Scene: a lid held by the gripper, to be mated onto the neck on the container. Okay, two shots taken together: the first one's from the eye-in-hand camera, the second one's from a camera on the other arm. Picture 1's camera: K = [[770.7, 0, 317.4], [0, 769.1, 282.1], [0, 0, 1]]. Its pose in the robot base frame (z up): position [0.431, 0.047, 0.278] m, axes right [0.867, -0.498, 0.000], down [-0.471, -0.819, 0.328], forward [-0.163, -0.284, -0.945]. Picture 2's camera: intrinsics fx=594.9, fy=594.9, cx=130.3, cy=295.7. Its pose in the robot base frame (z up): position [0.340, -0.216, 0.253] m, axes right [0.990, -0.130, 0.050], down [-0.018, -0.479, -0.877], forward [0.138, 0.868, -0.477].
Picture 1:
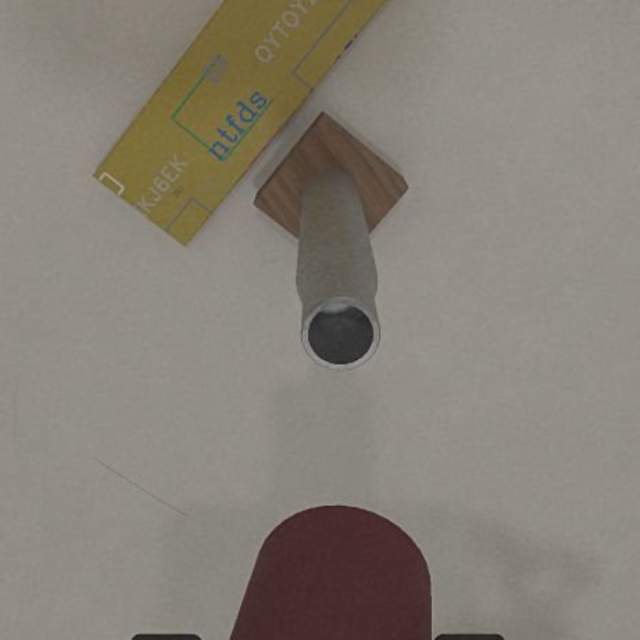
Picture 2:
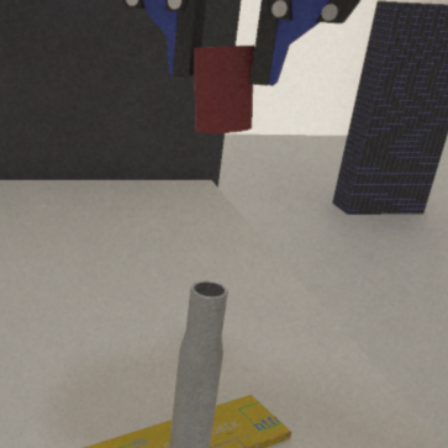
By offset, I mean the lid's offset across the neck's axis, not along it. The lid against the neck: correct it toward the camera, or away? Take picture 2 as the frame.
away
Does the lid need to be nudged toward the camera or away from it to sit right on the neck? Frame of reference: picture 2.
Away from it
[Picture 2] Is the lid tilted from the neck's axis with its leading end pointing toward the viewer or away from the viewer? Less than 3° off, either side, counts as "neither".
toward
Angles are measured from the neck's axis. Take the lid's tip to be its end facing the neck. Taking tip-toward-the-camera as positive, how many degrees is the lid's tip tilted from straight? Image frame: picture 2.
5 degrees
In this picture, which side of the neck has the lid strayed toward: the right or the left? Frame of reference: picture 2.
It has strayed toward the left.
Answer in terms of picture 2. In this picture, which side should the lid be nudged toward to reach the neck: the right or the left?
It should be nudged toward the right.
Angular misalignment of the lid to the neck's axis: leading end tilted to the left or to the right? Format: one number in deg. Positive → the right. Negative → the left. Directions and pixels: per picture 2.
7
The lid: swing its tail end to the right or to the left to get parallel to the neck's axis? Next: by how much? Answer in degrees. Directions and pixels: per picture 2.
right, 7°
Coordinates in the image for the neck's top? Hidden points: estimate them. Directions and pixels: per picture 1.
[340, 334]
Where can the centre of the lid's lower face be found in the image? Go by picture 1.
[342, 581]
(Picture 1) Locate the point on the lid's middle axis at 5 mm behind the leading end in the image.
[337, 611]
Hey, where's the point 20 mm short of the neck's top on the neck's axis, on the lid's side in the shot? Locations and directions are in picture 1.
[344, 381]
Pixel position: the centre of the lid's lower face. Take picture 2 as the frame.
[223, 129]
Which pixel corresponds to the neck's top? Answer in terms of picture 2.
[209, 289]
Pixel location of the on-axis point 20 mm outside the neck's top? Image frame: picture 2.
[215, 244]
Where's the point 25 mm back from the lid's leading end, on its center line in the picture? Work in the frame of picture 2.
[224, 53]
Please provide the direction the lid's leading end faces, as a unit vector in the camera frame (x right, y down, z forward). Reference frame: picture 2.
[0.05, 0.92, 0.39]
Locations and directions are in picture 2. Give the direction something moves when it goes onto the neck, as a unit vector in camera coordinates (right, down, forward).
[-0.05, 0.88, 0.48]
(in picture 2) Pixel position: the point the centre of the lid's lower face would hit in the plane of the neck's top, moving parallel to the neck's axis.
[203, 291]
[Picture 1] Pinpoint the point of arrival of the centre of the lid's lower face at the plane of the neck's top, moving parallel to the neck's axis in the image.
[332, 348]
